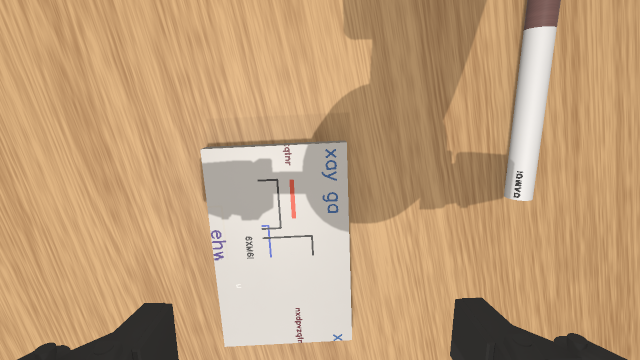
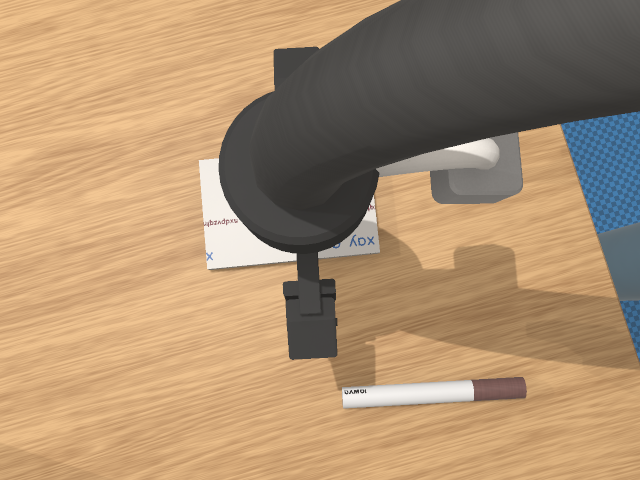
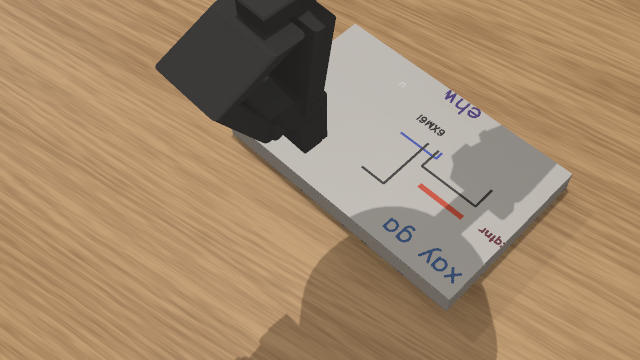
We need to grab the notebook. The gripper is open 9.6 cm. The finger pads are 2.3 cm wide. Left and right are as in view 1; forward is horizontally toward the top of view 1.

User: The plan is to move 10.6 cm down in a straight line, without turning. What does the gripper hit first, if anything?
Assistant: The notebook
